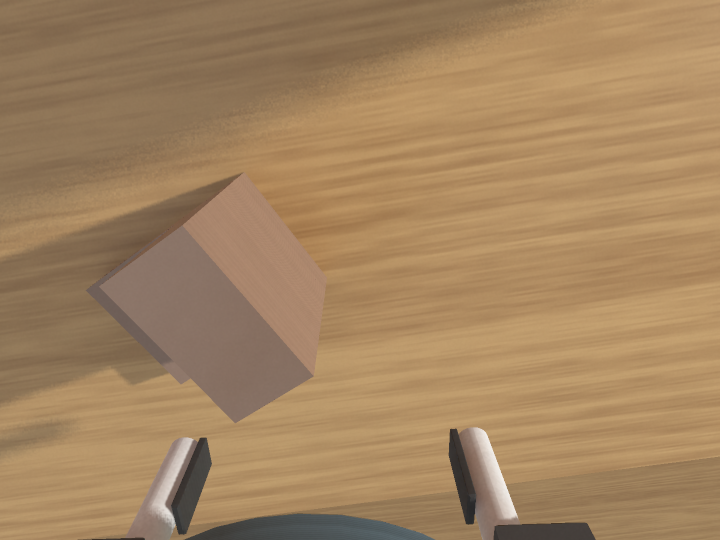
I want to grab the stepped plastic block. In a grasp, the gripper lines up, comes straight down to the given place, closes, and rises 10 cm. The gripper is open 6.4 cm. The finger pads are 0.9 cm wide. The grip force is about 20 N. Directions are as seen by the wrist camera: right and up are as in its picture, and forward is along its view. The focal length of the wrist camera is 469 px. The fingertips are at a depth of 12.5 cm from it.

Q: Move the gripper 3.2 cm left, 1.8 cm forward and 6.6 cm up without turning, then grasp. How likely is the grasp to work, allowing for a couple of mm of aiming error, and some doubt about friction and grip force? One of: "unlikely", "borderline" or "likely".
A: unlikely

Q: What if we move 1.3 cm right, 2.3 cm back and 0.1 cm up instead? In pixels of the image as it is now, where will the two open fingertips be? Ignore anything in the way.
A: (235, 484) and (527, 474)

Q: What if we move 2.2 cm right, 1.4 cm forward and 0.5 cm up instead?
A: (298, 415) and (513, 407)

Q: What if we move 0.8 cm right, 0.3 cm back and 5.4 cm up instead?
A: (236, 248) and (482, 239)

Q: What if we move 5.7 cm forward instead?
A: (256, 395) and (421, 389)

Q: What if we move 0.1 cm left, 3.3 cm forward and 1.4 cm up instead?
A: (238, 371) and (427, 364)

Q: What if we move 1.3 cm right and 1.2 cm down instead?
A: (260, 495) and (499, 486)

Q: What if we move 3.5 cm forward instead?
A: (242, 410) and (429, 404)

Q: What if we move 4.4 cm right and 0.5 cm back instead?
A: (373, 457) and (623, 449)
